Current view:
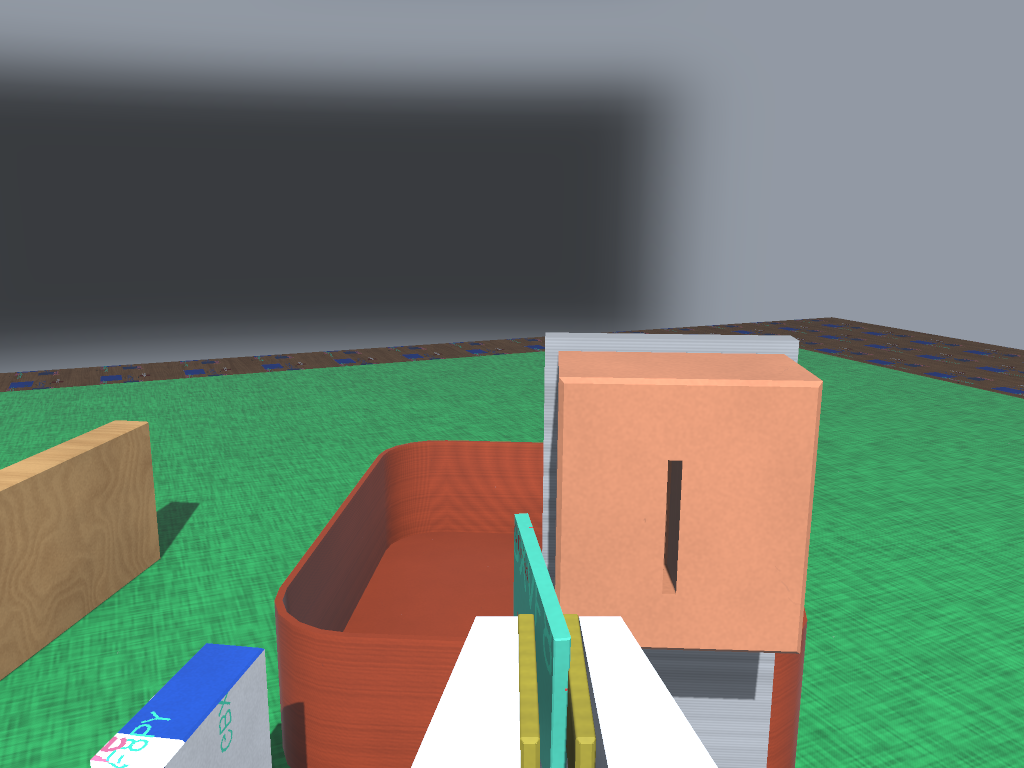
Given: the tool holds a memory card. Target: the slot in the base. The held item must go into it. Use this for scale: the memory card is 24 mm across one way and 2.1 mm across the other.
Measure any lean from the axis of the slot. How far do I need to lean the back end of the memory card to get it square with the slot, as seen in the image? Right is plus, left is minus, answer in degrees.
-10.3°
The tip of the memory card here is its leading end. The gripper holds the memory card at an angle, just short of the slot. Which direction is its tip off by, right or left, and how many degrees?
Left, 10.3 degrees
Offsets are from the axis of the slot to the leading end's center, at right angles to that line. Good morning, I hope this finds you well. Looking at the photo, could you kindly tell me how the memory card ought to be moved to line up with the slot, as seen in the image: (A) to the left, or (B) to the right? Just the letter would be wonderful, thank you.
B
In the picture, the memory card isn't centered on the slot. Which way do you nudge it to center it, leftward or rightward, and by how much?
Rightward, 25.8 mm
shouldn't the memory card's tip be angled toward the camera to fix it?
no
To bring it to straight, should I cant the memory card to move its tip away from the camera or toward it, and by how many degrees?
Tip away from the camera, 8.6°
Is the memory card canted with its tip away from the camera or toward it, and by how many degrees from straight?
Tip toward the camera, 8.6°
